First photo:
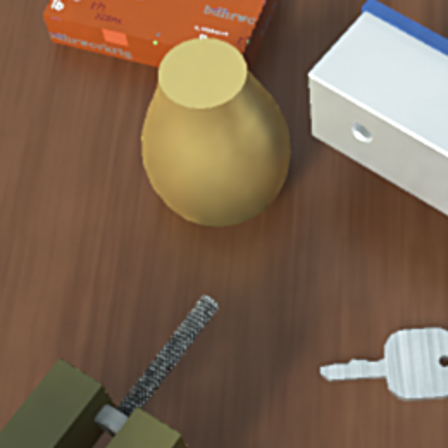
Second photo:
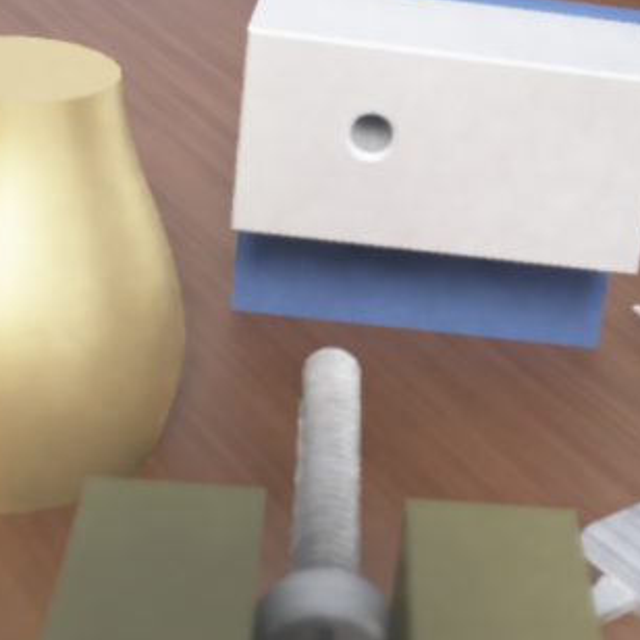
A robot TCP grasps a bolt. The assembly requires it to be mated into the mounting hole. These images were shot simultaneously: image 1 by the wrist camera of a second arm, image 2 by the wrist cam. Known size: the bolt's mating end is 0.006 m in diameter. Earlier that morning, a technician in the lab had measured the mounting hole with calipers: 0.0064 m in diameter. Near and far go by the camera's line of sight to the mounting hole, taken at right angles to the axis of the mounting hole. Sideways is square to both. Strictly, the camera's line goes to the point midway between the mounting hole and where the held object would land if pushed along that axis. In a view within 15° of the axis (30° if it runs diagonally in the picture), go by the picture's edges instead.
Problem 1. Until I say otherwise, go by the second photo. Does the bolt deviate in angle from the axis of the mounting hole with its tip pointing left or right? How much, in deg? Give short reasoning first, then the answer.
Tip at (331, 371)
30 mm back along its center line: (324, 550)
If it were straight, that would be at (311, 539)
The difference has a component of 14.7 px right
At about 11.51 px/mm, that's 14.7 / 11.51 = 1.3 mm
Its back end leans asin(1.3 / 30) = 2° that way, so its tip points left
=> 2° left
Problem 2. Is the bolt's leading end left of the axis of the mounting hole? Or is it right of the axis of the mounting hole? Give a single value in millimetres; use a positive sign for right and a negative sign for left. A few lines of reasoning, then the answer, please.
Tip at (331, 371), mounting hole at (371, 135)
Gap along the axis ≈ 70.6 mm
Pushed straight in, it lands at (359, 138)
Its miss has a component of 11.9 px left
Scale that way ≈ 6.76 px/mm
Offset = 11.9 / 6.76 = 1.8 mm
=> -1.8
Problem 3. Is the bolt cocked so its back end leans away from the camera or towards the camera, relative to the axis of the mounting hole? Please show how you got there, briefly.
If it were straight, the bolt would be seen about 29° from end-on
It's seen about 31° from end-on
Its back end leans 31 - 29 = 2° away from the camera, so its tip points towards the camera
=> away
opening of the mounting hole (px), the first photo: (361, 132)
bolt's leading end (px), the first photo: (211, 301)
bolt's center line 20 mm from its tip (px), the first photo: (167, 358)
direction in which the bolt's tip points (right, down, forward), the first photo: [0.52, -0.75, 0.40]
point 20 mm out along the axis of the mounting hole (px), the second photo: (366, 186)
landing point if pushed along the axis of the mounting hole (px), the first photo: (356, 130)
